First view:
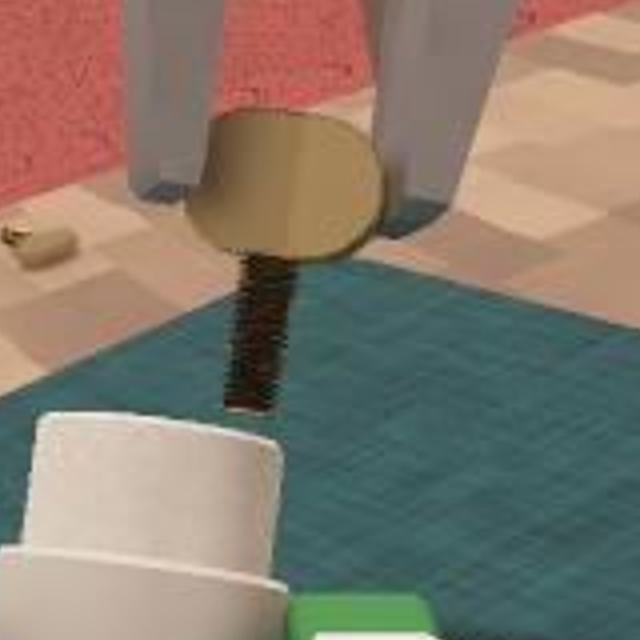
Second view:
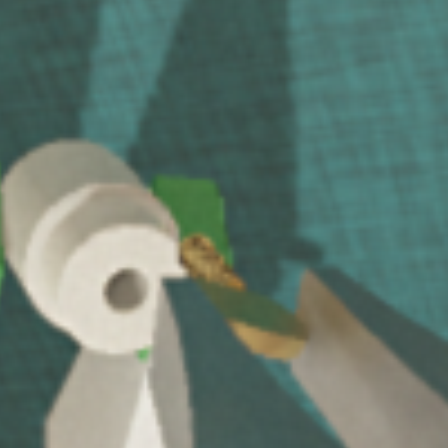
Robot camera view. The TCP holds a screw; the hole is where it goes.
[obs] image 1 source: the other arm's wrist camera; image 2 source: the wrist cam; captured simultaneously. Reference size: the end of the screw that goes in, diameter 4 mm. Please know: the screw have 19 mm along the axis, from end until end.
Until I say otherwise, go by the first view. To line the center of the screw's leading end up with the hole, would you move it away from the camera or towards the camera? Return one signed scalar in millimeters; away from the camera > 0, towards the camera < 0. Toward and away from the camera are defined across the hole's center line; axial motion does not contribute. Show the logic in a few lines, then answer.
The first view: tip at (247, 415), hole at (161, 431)
The second view: tip at (193, 251), hole at (127, 290)
Let g be the gap along the axis, d the offset away from the first view's camera, and s the offset to the right in the first view
s ≈ 5.0 mm
In the first view it looks 1.7 mm out along the axis: 0.99 g - 0.11 d = 1.7
In the second view it looks 7.8 mm across the axis (right is positive): 0.75 d + 0.67 s = 7.8
Solving: g = 2.4 mm, d = 5.9 mm
Answer: -5.9

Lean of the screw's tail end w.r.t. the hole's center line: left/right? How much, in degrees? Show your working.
Tip at (247, 415)
10 mm back along its center line: (271, 256)
If it were straight, that would be at (267, 257)
The difference has a component of 4.1 px right
At about 16.13 px/mm, that's 4.1 / 16.13 = 0.3 mm
Its tail end leans asin(0.3 / 10) = 2° that way, so its tip points left
Answer: Right, 2°

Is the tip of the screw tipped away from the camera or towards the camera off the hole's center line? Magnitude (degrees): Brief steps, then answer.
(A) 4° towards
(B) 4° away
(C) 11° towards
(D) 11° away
Tip at (247, 415)
10 mm back along its center line: (271, 256)
If it were straight, that would be at (267, 257)
The difference has a component of 2.2 px towards the camera
At about 2.97 px/mm, that's 2.2 / 2.97 = 0.7 mm
Its tail end leans asin(0.7 / 10) = 4° that way, so its tip points away from the camera
Answer: B
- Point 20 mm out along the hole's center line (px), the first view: (203, 106)
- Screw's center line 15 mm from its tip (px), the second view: (247, 322)
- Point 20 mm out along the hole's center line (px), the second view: (192, 376)
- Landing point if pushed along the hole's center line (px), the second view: (185, 242)
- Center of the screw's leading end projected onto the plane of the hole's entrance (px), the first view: (242, 452)

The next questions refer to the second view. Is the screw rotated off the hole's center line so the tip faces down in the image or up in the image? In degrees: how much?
Up, 4°

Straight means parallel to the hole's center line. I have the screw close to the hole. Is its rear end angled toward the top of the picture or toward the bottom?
Bottom
